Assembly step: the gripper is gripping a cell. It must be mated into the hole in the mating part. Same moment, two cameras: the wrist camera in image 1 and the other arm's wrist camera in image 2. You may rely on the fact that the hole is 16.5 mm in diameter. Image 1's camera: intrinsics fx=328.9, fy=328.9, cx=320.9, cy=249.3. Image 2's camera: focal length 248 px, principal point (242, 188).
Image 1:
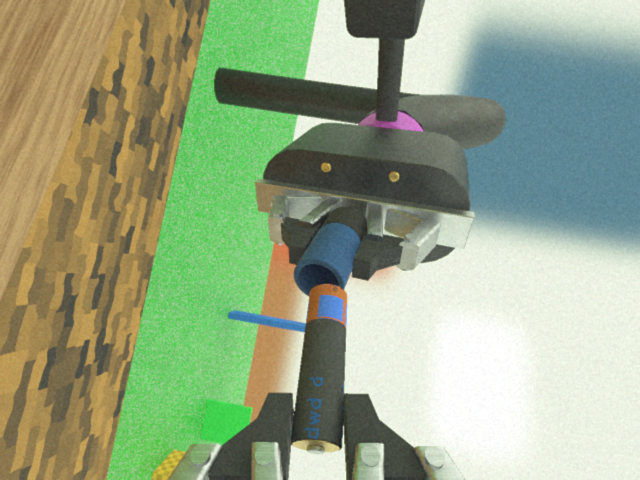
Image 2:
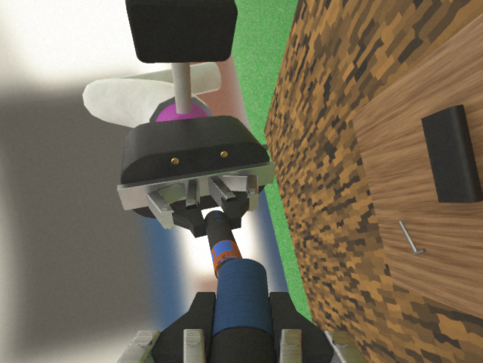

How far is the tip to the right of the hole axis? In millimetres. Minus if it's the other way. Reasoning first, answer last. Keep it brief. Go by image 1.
Tip at (328, 294), hole at (318, 281)
Gap along the axis ≈ 3.5 mm
Pushed straight in, it lands at (331, 288)
Its miss has a component of 15.1 px to the right
Scale that way ≈ 2.62 px/mm
Offset = 15.1 / 2.62 = 5.8 mm
=> 5.8

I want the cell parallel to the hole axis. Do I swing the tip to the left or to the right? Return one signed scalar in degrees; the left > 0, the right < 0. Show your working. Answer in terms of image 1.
Tip at (328, 294)
50 mm back along its center line: (316, 446)
If it were straight, that would be at (269, 421)
The difference has a component of 55.5 px to the right
At about 3.82 px/mm, that's 55.5 / 3.82 = 14.5 mm
Its back end leans asin(14.5 / 50) = 17° that way, so its tip points to the left
=> -17

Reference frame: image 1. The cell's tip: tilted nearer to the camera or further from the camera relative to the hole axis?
nearer

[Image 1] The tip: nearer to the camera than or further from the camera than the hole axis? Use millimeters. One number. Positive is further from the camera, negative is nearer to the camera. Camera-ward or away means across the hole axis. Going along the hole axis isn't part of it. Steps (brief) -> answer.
Image 1: tip at (328, 294), hole at (318, 281)
Image 2: tip at (230, 270), hole at (242, 274)
Let g be the gap along the axis, d the offset away from image 1's camera, and s the offset to the right in image 1
s ≈ 5.8 mm
In image 1 it looks 2.6 mm out along the axis: 0.7 g + 0.72 d - 0.02 s = 2.6
In image 2 it looks 1.4 mm out along the axis: 0.79 g - 0.58 d - 0.2 s = 1.4
Solving: g = 3.5 mm, d = 0.4 mm
=> 0.4
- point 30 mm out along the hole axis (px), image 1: (286, 341)
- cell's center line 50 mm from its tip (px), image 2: (215, 219)
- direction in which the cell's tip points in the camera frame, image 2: [0.24, 0.34, -0.91]
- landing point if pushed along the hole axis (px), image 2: (230, 277)

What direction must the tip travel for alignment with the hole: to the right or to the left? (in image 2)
right

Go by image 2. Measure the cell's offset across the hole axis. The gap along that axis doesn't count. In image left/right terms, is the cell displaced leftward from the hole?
Yes
